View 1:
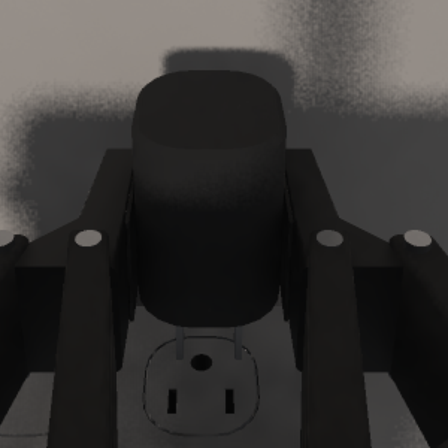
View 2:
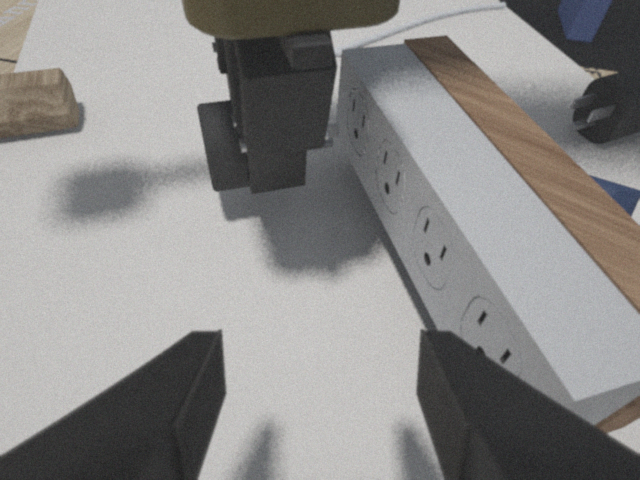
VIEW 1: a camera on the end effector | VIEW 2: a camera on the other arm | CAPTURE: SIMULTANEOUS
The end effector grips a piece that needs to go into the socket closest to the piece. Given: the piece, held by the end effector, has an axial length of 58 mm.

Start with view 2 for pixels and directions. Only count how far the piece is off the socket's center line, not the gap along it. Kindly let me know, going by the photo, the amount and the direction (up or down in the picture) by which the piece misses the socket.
Down, 2.1 mm

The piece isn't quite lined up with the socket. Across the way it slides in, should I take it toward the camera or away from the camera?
toward

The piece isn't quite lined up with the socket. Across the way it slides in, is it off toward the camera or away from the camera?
away
